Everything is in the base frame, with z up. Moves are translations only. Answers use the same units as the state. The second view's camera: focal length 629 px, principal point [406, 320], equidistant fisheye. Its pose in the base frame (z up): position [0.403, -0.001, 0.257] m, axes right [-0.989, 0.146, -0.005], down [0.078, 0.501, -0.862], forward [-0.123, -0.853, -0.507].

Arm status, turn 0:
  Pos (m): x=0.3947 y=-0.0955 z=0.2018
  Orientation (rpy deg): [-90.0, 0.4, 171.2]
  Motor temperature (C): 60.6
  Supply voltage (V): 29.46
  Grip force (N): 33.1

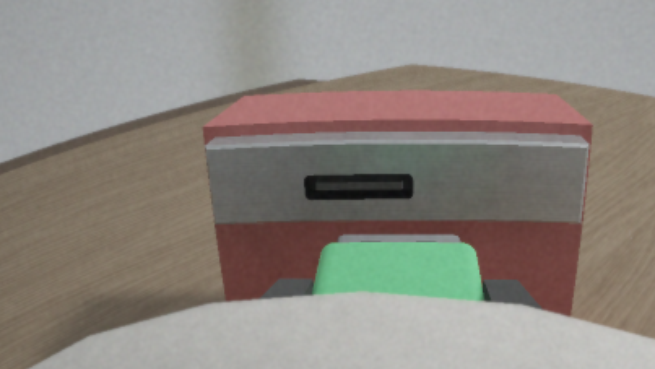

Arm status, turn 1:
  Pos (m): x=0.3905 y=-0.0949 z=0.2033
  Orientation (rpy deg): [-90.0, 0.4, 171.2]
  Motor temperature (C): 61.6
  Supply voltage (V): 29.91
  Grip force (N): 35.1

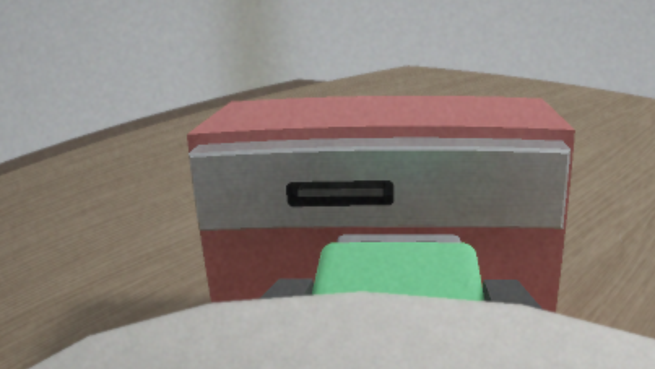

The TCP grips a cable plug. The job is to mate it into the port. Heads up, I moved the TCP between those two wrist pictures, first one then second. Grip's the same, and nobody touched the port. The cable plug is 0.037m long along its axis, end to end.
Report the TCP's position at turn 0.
x=0.3947 y=-0.0955 z=0.2018

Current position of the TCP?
x=0.3905 y=-0.0949 z=0.2033

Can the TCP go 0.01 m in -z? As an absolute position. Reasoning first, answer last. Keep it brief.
Now at x=0.3905 y=-0.0949 z=0.2033
Move by x=0.0000 y=0.0000 z=-0.0100
x: 0.3905 + 0.0000 = 0.3905
y: -0.0949 + 0.0000 = -0.0949
z: 0.2033 - 0.0100 = 0.1933
Answer: x=0.3905 y=-0.0949 z=0.1933

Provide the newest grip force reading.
35.1 N
